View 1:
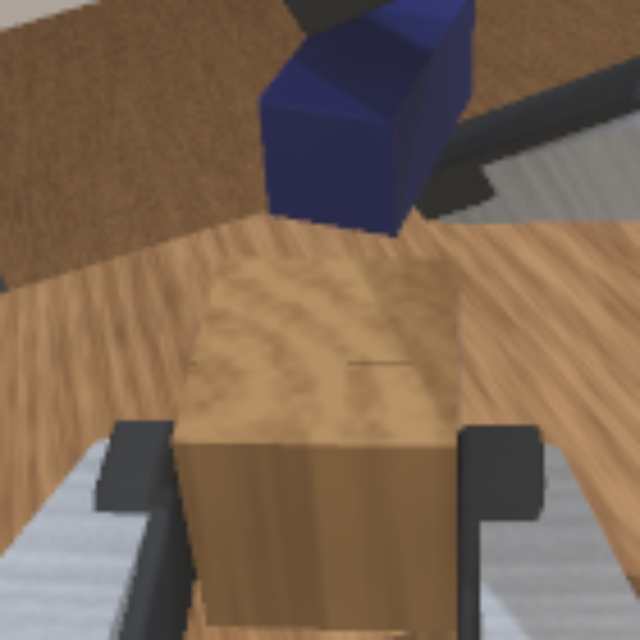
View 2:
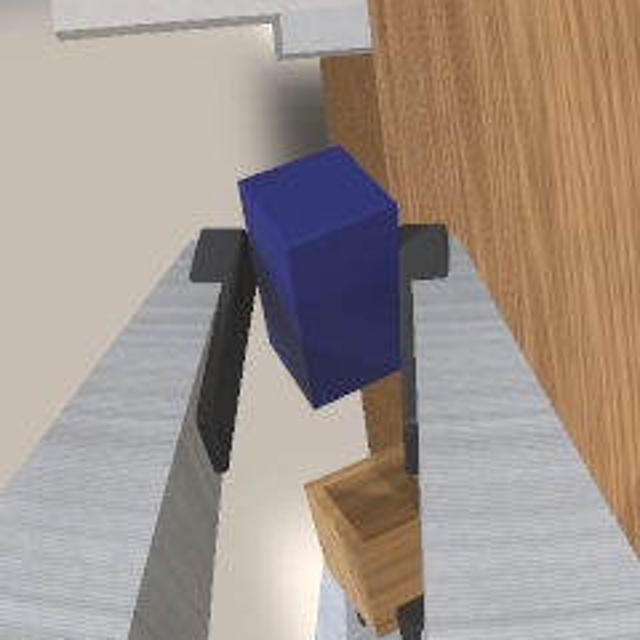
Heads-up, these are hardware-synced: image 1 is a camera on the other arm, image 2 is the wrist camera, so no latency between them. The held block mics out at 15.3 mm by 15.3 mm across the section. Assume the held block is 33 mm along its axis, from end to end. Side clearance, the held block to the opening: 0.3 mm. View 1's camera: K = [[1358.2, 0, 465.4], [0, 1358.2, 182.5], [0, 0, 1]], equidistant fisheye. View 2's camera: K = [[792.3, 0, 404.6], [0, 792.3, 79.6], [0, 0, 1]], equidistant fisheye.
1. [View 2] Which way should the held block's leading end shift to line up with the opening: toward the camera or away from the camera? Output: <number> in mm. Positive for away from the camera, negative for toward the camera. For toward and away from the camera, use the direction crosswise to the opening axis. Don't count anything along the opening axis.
-3

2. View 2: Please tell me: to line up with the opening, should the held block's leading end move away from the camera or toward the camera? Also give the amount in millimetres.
toward, 3 mm

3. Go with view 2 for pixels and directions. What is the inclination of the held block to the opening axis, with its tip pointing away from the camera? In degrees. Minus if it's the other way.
16

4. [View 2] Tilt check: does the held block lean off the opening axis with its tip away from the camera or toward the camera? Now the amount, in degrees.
away, 16°

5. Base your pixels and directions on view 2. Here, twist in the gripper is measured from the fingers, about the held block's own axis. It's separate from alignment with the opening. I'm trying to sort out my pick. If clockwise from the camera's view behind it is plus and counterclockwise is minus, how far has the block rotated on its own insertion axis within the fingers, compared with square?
-31°

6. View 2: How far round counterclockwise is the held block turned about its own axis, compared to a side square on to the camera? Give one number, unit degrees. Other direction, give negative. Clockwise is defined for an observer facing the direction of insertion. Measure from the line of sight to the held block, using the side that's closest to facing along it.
23

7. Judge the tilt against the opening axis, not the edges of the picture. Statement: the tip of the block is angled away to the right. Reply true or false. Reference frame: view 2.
false
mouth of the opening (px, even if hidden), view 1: (343, 353)
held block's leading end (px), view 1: (326, 171)
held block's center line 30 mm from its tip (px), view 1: (409, 42)
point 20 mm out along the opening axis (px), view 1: (358, 233)
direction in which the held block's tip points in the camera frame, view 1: [-0.27, 0.55, -0.79]
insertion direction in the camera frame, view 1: [0.00, 0.52, -0.86]
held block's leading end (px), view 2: (335, 357)
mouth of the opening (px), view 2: (384, 495)
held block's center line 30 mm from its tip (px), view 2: (316, 209)
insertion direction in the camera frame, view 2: [0.11, 0.96, 0.27]
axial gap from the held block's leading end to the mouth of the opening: 29 mm
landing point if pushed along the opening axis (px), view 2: (362, 487)
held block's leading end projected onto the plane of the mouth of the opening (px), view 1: (299, 334)

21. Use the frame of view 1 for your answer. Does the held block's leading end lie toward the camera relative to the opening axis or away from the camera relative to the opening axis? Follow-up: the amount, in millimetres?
toward, 2 mm

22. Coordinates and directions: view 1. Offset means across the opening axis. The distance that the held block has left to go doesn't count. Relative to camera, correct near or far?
Far

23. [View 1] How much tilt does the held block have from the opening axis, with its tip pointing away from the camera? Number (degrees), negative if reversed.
6

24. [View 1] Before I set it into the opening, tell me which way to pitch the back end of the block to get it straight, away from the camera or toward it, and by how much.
Away from the camera by 6°
